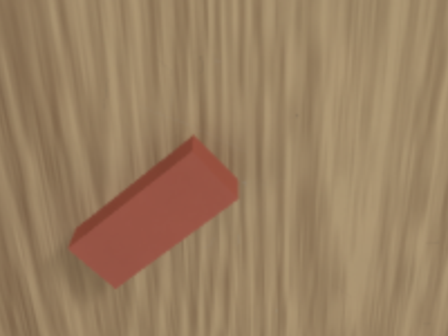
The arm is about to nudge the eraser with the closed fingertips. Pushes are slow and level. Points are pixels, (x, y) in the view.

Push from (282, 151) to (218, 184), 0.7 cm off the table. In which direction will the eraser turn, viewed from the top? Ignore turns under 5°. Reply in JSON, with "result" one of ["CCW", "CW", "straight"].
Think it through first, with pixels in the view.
In the view, it goes mostly left.
The center of mass is at (153, 214).
The push's line passes through the center of mass.
Pushing left, through the center of mass, slides it with almost no turn.
Answer: {"result": "straight"}
